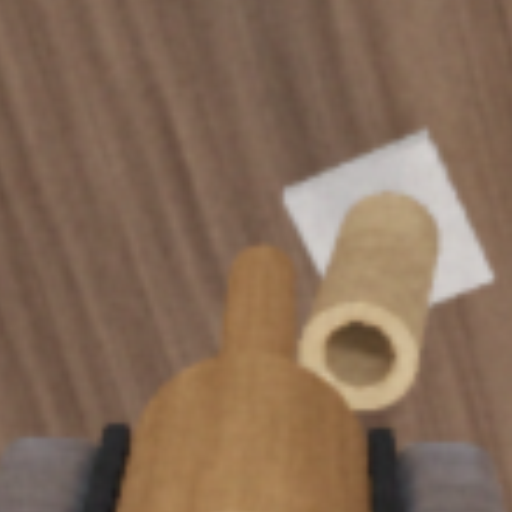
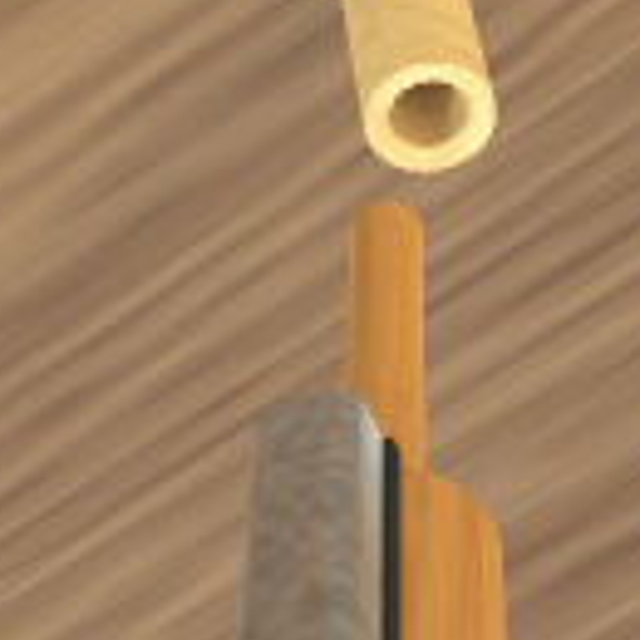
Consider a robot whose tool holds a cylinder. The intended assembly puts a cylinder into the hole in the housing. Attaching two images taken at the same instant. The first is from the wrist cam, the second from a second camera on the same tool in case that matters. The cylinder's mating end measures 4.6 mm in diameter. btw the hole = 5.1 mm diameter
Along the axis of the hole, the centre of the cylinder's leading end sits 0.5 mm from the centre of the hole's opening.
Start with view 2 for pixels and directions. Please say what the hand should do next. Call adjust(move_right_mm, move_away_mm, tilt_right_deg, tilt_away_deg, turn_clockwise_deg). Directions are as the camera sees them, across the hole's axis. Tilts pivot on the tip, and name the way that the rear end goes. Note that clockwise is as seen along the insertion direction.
adjust(4.1, -7.8, 6, 7, 0)
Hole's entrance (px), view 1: (358, 357)
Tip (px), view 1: (262, 277)
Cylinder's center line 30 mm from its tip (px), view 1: (249, 455)
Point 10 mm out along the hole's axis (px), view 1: (340, 421)
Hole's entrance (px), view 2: (430, 117)
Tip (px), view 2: (386, 231)
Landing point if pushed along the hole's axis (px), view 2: (385, 226)
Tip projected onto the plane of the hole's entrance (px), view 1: (264, 274)

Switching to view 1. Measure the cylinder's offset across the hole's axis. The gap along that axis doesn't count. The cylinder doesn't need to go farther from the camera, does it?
Yes, it does.

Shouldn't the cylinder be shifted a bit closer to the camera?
No
